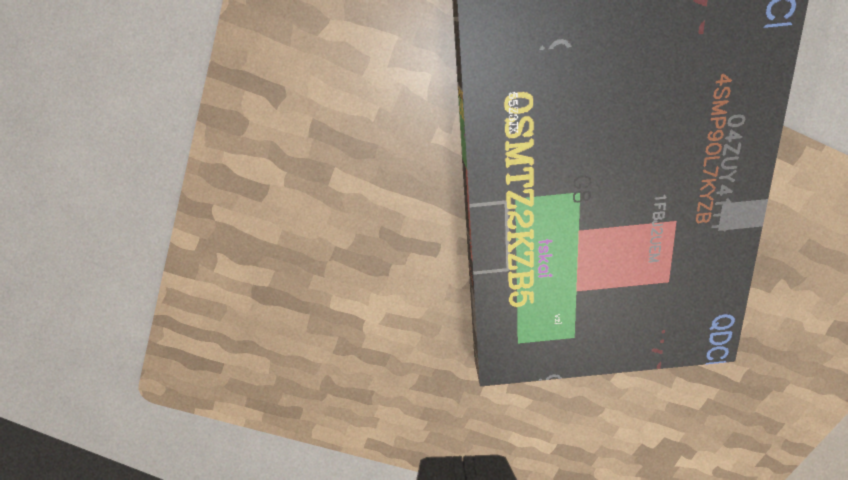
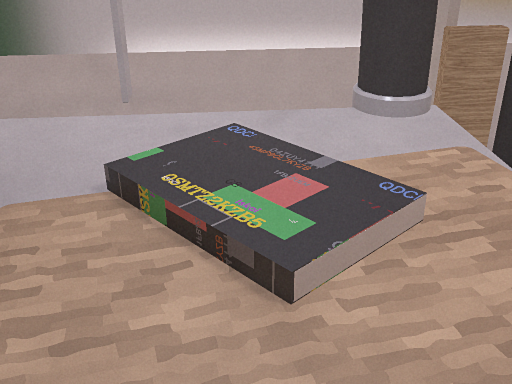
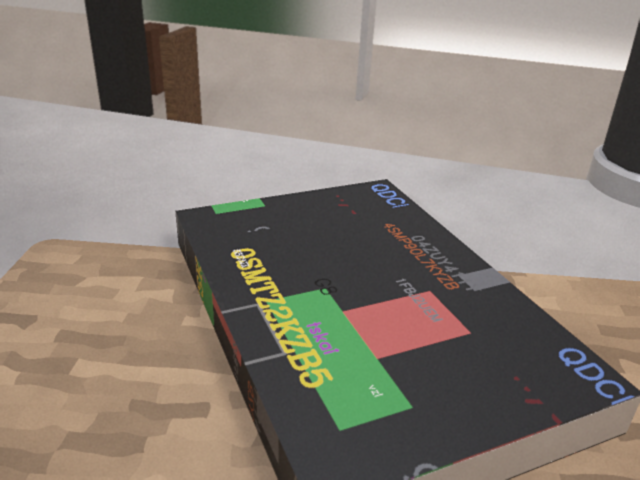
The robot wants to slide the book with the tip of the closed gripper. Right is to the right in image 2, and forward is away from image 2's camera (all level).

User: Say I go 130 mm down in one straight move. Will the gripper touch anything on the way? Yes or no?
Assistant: No
